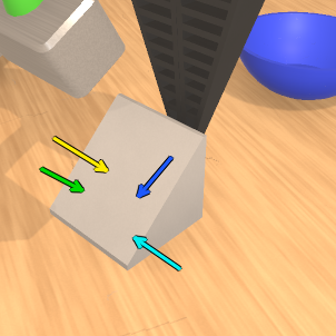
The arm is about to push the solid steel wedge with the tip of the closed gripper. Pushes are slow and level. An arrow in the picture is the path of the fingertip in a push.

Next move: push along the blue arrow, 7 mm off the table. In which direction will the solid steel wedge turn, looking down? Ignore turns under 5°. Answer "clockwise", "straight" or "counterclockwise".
straight
